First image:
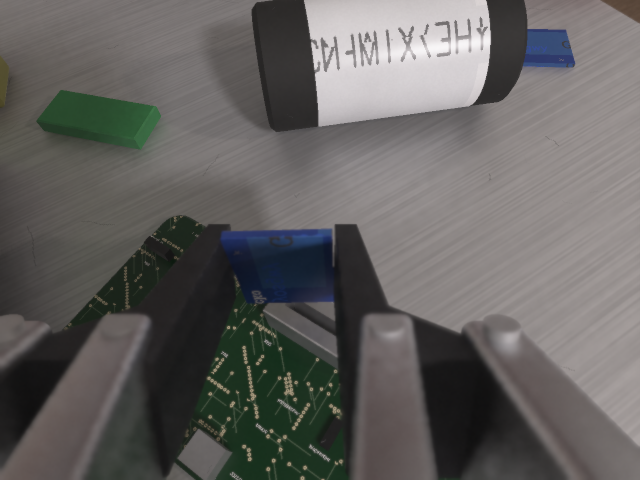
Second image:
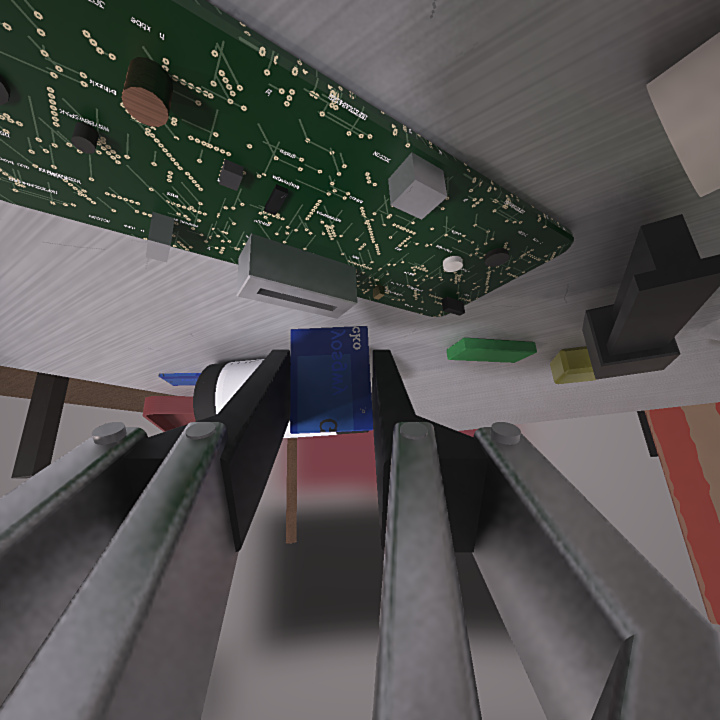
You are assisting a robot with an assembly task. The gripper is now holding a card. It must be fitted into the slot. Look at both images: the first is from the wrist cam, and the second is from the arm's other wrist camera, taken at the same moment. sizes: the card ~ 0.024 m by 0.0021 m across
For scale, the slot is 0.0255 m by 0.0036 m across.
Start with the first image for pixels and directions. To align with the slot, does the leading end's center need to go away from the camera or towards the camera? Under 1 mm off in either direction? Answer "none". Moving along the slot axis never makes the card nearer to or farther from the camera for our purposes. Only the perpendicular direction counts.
Towards

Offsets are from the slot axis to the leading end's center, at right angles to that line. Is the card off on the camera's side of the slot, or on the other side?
the other side

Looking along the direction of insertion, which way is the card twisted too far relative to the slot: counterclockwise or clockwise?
counterclockwise

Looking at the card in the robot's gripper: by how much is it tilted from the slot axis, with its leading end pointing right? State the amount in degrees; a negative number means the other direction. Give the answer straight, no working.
-1

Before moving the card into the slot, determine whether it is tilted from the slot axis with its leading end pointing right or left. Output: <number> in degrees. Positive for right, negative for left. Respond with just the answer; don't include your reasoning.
-1

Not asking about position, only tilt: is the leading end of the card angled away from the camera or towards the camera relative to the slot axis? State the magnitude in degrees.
Towards, 4°

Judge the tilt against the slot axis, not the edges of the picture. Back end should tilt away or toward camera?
toward
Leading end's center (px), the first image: (290, 299)
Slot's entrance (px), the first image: (324, 322)
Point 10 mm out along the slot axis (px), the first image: (323, 309)
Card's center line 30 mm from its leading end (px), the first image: (277, 238)
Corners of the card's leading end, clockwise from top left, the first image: (247, 296), (334, 295), (334, 302), (247, 303)
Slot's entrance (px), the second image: (299, 300)
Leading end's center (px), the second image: (329, 328)
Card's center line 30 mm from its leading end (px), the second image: (331, 425)
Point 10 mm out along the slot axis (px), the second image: (298, 330)
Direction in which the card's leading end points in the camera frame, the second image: [-0.05, -0.97, 0.25]
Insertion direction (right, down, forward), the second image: [-0.05, -0.95, 0.32]
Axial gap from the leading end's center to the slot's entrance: 8 mm
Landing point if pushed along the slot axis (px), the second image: (328, 304)
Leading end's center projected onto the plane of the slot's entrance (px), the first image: (293, 310)
